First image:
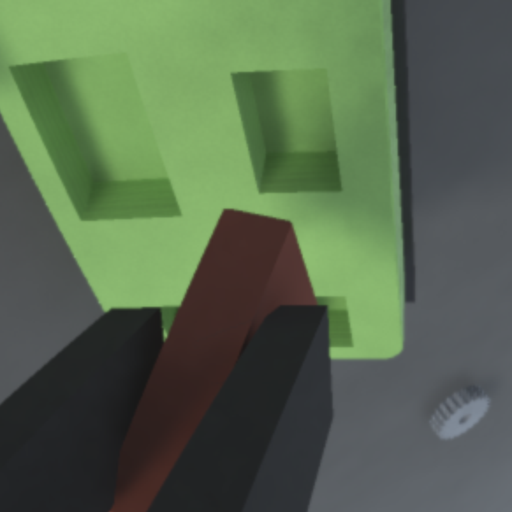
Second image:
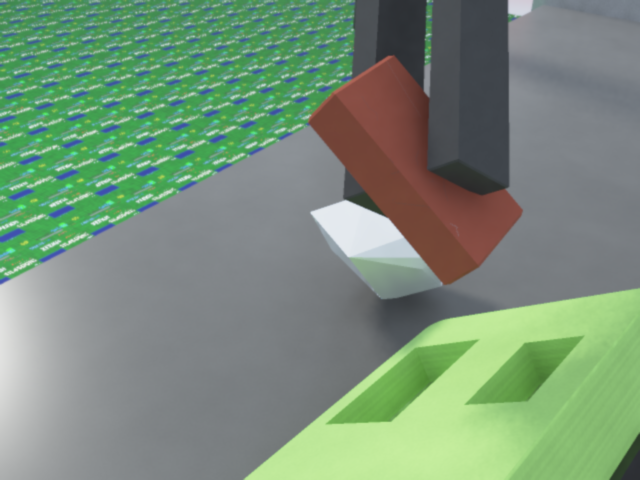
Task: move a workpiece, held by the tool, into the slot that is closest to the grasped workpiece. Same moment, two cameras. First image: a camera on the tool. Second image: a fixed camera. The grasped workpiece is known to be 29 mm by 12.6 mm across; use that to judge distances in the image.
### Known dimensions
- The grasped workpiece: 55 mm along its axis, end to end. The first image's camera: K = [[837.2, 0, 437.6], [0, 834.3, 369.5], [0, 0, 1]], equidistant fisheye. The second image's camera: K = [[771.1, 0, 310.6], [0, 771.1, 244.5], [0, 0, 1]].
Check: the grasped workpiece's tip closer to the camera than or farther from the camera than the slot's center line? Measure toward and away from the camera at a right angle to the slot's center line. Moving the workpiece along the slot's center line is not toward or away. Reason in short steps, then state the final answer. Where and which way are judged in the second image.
The second image: tip at (486, 249), slot at (526, 369)
The first image: tip at (275, 255), slot at (289, 135)
Let g be the gap along the axis, d the offset away from the second image's camera, and s the offset to the right in the second image
s ≈ 2.3 mm
In the second image it looks 31.8 mm out along the axis: 0.93 g + 0.36 d = 31.8
In the first image it looks 0.9 mm across the axis (right is positive): -0.76 d + 0.65 s = 0.9
Solving: g = 33.9 mm, d = 0.8 mm
So: farther
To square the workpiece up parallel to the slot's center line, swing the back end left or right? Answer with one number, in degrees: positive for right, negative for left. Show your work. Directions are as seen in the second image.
Tip at (486, 249)
50 mm back along its center line: (362, 100)
If it were straight, that would be at (412, 68)
The difference has a component of 59.1 px left
At about 3.98 px/mm, that's 59.1 / 3.98 = 14.8 mm
Its back end leans asin(14.8 / 50) = 17° that way, so its tip points right
So: 17
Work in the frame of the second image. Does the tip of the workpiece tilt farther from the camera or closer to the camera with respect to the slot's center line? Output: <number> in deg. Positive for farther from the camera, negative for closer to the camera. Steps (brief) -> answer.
If it were straight, the workpiece would be seen about 78° from end-on
It's seen about 81° from end-on
Its back end leans 81 - 78 = 3° farther from the camera, so its tip points closer to the camera
So: -3
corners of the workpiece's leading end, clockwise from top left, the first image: (231, 208), (290, 220), (314, 296), (263, 284)
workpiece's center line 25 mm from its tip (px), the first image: (225, 379)
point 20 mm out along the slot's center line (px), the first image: (277, 206)
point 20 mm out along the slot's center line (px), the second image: (498, 301)
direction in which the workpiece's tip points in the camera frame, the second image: [0.64, 0.77, 0.01]
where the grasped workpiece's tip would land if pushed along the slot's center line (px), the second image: (534, 365)
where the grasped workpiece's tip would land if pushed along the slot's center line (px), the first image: (295, 128)
